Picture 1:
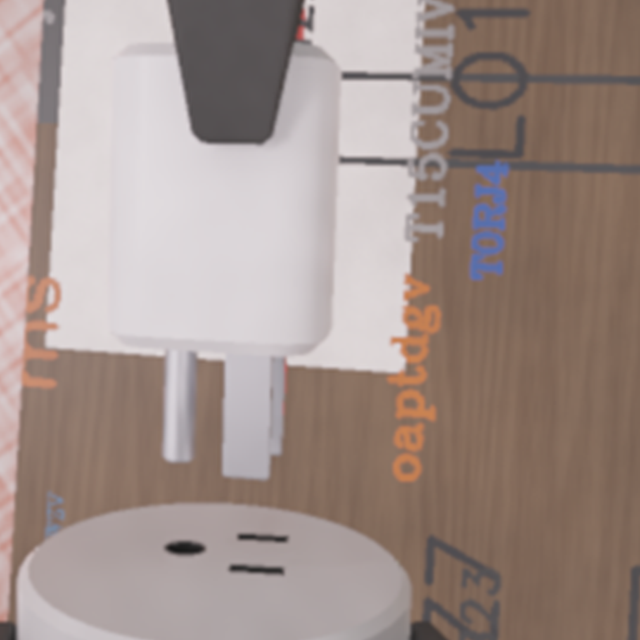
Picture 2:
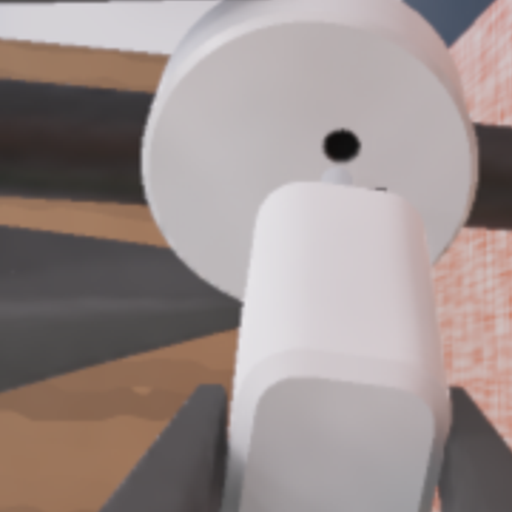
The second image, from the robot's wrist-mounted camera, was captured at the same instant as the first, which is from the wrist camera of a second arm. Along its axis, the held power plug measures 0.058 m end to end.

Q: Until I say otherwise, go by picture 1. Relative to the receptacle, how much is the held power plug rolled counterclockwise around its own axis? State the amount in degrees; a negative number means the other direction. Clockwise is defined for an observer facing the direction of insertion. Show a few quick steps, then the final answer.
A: Across its tip, its midline runs from [163, 457] to [274, 466]
Matched to the receptacle, that would run from [162, 459] to [275, 465]
So it's rolled about 5° clockwise
Answer: -5
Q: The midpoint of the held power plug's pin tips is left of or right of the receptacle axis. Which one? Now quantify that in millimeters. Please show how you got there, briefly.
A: Tip at [218, 462], receptacle at [224, 550]
Gap along the axis ≈ 13.6 mm
Pushed straight in, it lands at [216, 553]
Its miss has a component of 8.7 px left
Scale that way ≈ 6.85 px/mm
Offset = 8.7 / 6.85 = 1.3 mm
Answer: Left, 1.3 mm
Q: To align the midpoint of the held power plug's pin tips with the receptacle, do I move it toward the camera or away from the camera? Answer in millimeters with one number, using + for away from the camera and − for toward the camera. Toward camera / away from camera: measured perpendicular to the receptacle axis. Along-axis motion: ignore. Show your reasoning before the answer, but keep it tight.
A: Picture 1: tip at [218, 462], receptacle at [224, 550]
Picture 2: tip at [331, 214], receptacle at [339, 179]
Let g be the gap along the axis, d the offset away from picture 1's camera, and s the offset to the right in picture 1
s ≈ -1.3 mm
In picture 1 it looks 12.3 mm out along the axis: 0.94 g + 0.35 d = 12.3
In picture 2 it looks -1.3 mm across the axis (right is positive): 1.0 d + 0.03 s = -1.3
Solving: g = 13.6 mm, d = -1.3 mm
Answer: 1.3
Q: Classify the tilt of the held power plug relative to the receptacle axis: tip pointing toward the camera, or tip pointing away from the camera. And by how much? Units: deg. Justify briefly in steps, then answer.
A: If it were straight, the held power plug would be seen about 74° from end-on
It's seen about 74° from end-on
Its rear end leans 74 - 74 = 0°
Answer: 0 degrees
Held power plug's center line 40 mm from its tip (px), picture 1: [225, 184]
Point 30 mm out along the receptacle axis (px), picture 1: [230, 348]
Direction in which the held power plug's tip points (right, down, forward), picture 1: [-0.03, 1.00, 0.09]
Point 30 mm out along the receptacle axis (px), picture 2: [340, 280]
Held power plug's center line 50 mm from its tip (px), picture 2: [332, 434]
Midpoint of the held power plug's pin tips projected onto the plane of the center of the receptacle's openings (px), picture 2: [331, 172]
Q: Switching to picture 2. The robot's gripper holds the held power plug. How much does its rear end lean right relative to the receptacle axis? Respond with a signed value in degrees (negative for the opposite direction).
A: 0
